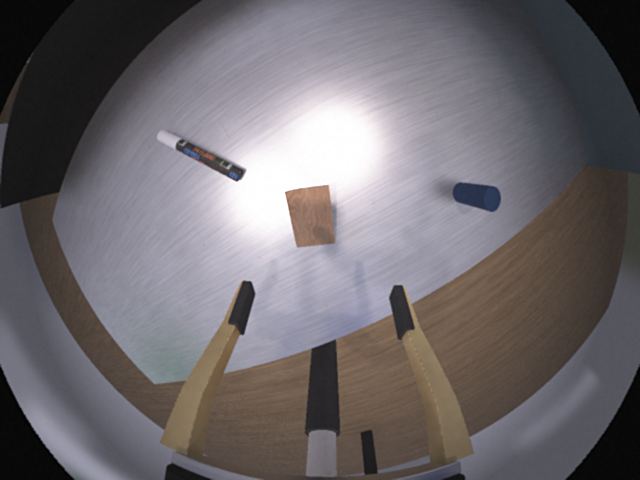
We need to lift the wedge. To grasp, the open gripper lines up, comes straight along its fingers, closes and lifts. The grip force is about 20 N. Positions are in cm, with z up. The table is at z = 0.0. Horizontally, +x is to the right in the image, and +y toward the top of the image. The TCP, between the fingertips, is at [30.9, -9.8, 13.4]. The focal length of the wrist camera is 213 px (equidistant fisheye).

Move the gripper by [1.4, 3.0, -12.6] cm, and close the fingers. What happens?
A finger hits the wedge on the way in.

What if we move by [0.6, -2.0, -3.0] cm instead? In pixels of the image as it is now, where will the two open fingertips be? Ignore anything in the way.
[276, 292] and [383, 294]

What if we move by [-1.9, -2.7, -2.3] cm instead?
[244, 302] and [353, 308]

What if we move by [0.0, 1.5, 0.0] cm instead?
[251, 264] and [394, 268]

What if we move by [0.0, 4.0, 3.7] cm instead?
[213, 242] and [430, 248]
